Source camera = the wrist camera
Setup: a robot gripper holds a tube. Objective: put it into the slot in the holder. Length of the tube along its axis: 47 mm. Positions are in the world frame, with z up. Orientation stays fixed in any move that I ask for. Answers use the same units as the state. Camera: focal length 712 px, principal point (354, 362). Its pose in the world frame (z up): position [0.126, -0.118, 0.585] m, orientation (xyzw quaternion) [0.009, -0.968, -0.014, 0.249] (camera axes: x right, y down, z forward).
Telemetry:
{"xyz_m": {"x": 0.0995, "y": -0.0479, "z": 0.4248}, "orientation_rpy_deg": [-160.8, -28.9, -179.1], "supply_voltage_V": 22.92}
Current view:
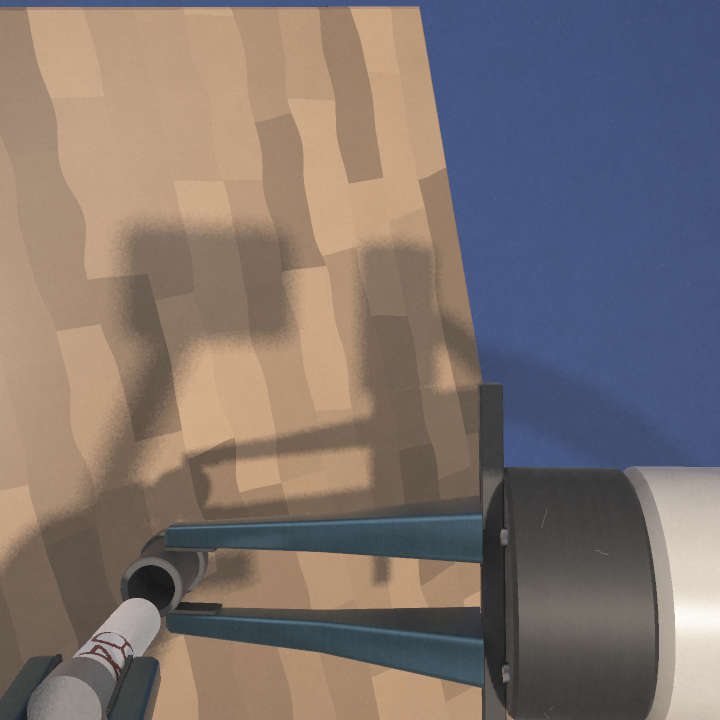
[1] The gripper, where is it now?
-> {"x": 0.0995, "y": -0.0479, "z": 0.4248}

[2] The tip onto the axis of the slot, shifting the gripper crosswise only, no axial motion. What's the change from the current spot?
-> {"x": 0.0002, "y": -0.0040, "z": -0.0001}

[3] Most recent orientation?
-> [-160.8, -28.9, -179.1]

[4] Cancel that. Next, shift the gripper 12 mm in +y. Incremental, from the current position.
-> {"x": 0.0000, "y": 0.0120, "z": 0.0000}
